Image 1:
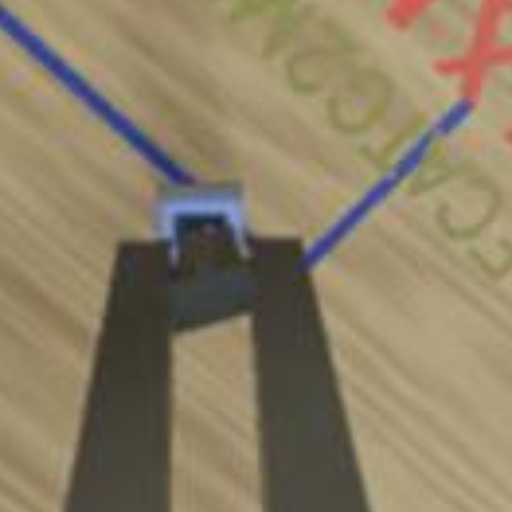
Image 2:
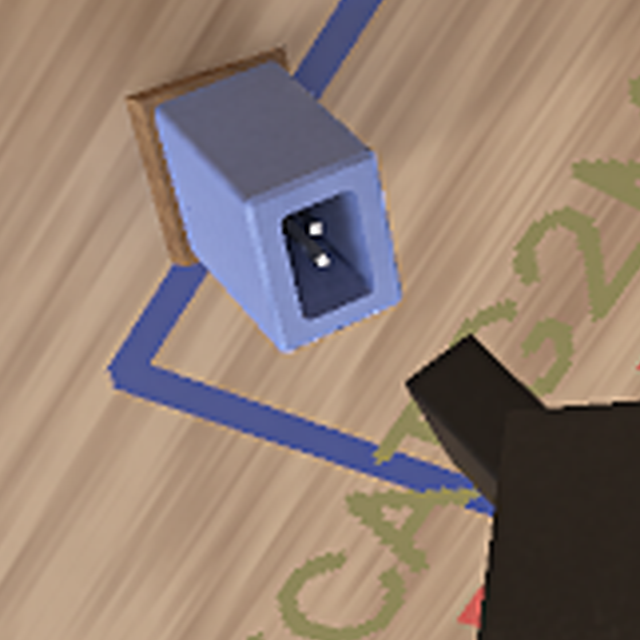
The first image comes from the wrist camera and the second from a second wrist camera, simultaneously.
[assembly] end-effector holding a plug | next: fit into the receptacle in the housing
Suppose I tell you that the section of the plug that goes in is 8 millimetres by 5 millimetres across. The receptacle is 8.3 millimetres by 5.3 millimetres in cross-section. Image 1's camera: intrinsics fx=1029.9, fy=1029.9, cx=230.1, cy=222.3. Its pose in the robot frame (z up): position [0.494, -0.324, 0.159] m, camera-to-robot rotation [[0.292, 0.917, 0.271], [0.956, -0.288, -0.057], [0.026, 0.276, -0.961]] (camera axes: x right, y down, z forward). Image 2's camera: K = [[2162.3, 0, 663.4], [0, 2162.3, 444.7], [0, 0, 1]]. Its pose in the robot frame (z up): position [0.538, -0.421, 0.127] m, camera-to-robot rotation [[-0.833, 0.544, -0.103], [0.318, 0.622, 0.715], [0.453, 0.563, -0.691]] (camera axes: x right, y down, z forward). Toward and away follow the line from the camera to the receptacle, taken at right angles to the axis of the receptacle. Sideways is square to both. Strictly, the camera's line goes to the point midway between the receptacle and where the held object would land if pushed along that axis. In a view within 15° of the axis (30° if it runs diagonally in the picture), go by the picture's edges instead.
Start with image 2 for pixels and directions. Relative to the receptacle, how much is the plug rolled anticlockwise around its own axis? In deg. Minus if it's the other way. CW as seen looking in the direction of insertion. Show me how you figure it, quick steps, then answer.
Across its leading end, its midline runs from [426, 422] to [493, 372]
Matched to the receptacle, that would run from [423, 414] to [496, 380]
So it's rolled about 15° anticlockwise
So: 15

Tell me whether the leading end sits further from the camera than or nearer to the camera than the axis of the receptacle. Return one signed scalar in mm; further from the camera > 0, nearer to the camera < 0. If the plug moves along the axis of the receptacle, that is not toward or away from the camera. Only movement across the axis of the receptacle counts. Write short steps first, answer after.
Leading end at [460, 397], receptacle at [329, 256]
Gap along the axis ≈ 16.0 mm
Pushed straight in, it lands at [338, 271]
Its miss has a component of 17.0 px further from the camera
Scale that way ≈ 12.19 px/mm
Offset = 17.0 / 12.19 = 1.4 mm
So: 1.4

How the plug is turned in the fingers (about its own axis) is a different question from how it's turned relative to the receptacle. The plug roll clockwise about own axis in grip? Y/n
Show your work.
Across its leading end, its midline runs from [426, 422] to [493, 372]
Square in the fingers, that would run from [423, 414] to [496, 380]
So it's rolled about 15° anticlockwise
So: no
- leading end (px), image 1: [210, 249]
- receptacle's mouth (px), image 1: [200, 231]
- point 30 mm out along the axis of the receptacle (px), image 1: [199, 275]
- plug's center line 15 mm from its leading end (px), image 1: [210, 274]
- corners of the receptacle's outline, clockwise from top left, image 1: [171, 213], [228, 212], [229, 248], [172, 249]
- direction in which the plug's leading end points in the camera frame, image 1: [-0.02, -0.16, 0.99]
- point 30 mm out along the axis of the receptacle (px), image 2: [576, 509]
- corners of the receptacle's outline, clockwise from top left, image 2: [279, 218], [354, 186], [376, 291], [304, 323]
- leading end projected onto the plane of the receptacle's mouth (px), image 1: [209, 228]

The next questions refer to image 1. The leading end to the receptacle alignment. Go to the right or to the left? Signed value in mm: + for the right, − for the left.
-1.4

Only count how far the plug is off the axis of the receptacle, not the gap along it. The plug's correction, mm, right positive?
-1.4 mm
